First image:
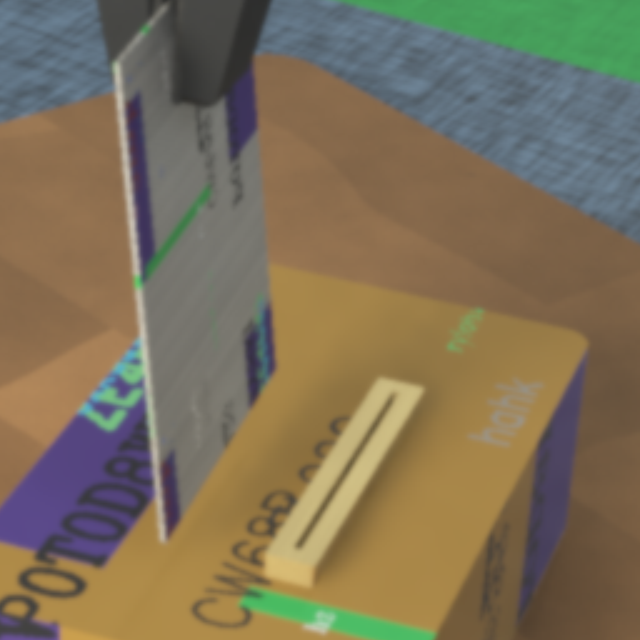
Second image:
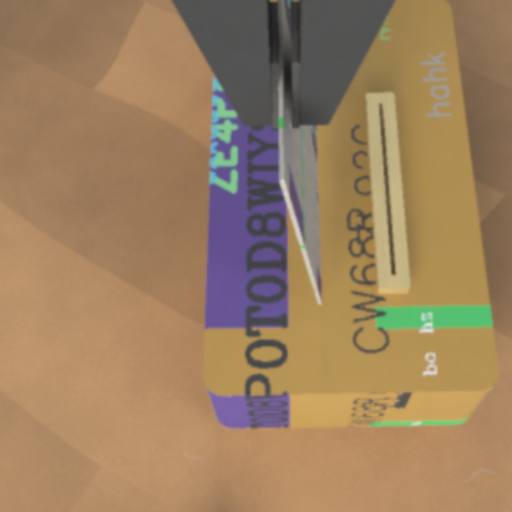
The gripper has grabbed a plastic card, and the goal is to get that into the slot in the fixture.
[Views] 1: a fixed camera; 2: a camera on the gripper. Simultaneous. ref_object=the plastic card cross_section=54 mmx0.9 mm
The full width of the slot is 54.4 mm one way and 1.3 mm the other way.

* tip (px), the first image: [221, 453]
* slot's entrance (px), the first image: [348, 466]
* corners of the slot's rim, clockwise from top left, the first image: [390, 394], [397, 395], [302, 546], [295, 544]
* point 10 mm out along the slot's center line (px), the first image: [353, 415]
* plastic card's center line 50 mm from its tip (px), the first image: [198, 191]
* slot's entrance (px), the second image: [386, 184]
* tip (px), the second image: [317, 208]
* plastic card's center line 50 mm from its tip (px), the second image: [299, 131]
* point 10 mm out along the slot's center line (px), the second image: [390, 168]
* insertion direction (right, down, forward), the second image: [-0.01, 0.50, 0.86]
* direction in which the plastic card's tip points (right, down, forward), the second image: [0.09, 0.44, 0.89]
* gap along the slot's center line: 2.1 mm
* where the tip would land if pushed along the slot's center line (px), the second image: [317, 211]
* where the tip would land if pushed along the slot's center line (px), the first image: [220, 463]
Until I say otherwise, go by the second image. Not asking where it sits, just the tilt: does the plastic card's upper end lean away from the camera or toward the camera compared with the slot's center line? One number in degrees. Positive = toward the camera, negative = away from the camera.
+5
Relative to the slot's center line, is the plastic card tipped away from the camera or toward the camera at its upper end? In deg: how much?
toward, 5°
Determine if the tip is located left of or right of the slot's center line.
left
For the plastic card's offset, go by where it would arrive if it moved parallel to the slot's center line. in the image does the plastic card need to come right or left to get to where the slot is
right
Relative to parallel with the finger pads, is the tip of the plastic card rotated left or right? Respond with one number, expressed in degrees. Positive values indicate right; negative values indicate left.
+6
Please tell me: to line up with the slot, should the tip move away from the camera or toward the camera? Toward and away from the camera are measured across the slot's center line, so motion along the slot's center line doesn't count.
away
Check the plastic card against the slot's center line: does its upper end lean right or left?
left
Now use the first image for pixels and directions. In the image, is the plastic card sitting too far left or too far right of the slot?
Left
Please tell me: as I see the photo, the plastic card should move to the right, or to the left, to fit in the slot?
To the right
